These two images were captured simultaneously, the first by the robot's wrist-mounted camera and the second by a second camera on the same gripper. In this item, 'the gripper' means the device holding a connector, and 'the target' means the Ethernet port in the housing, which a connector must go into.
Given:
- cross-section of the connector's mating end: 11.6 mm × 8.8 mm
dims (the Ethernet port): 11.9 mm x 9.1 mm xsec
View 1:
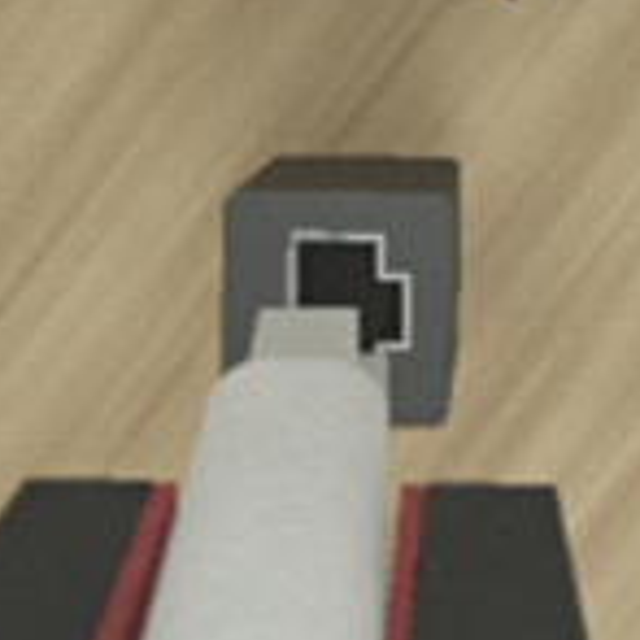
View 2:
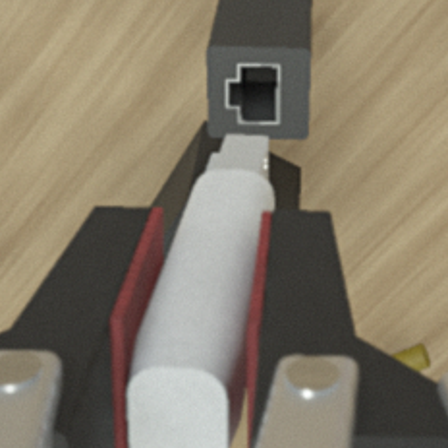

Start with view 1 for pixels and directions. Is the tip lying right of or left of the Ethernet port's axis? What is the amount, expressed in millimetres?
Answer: 0 mm

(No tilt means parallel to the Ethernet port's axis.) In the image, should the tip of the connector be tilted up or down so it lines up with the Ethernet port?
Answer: down

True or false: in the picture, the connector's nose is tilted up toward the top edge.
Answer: True
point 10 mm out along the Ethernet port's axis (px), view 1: [324, 332]
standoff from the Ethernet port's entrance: 24 mm
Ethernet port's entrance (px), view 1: [336, 310]
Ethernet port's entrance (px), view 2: [258, 94]
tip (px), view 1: [309, 386]
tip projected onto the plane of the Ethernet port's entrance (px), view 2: [257, 89]
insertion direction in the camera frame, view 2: [0.00, -0.44, 0.90]

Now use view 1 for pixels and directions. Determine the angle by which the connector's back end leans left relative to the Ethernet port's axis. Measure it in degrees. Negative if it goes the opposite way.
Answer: -3

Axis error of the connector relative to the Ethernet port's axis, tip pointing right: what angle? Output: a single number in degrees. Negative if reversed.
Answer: -3
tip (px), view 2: [247, 168]
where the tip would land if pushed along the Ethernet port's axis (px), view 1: [339, 323]
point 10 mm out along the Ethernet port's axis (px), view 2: [255, 124]
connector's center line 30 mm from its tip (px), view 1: [283, 580]

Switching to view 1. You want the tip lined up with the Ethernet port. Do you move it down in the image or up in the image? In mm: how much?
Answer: up, 1 mm

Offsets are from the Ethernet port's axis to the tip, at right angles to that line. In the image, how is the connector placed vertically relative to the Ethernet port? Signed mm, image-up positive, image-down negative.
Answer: -1 mm
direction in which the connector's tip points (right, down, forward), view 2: [0.04, -0.30, 0.95]
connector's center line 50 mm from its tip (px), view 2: [187, 388]
